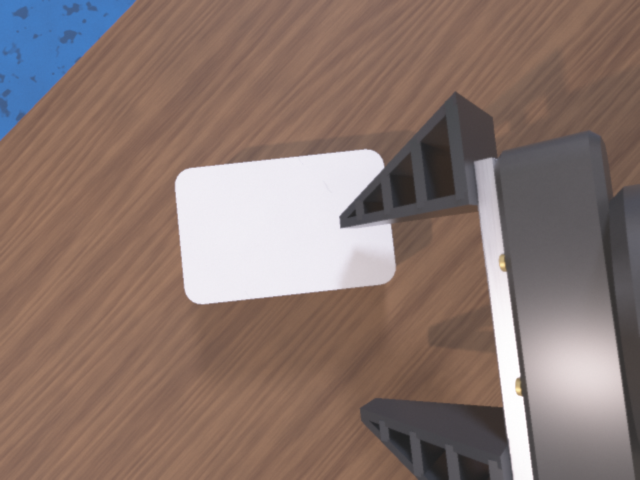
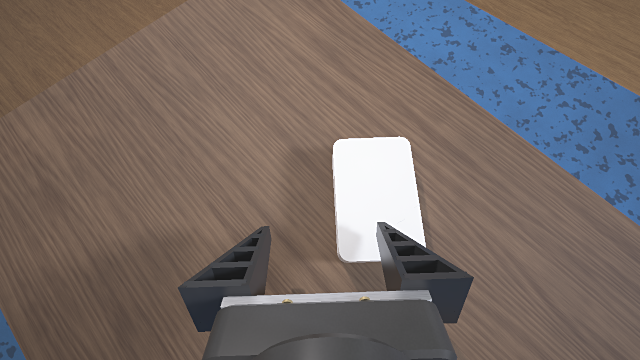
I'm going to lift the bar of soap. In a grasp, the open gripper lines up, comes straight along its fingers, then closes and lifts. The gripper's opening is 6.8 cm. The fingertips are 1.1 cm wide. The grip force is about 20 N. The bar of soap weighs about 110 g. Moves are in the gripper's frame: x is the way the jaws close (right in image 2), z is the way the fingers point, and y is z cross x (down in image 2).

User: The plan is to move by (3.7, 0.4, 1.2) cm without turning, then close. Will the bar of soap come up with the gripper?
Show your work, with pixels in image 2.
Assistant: Open fingertips: (327, 223) and (427, 219)
Their height above the table: 2.8 cm
Way in: clear.
The fingers overlap it by 0.4 cm from their tips.
Width at the pads: 5.7 cm
Once gripped, the pads press on it head-on.
Weight: about 110 g
Center of mass: (373, 199)
The pads can hold that.
Answer: Yes

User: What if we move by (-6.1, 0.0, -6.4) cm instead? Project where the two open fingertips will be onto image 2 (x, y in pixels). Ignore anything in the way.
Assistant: (113, 336) and (265, 330)

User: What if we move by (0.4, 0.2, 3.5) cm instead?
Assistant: (282, 203) and (372, 199)

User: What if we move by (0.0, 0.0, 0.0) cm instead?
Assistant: (270, 232) and (376, 228)

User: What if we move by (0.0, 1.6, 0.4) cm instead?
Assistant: (274, 246) and (373, 243)
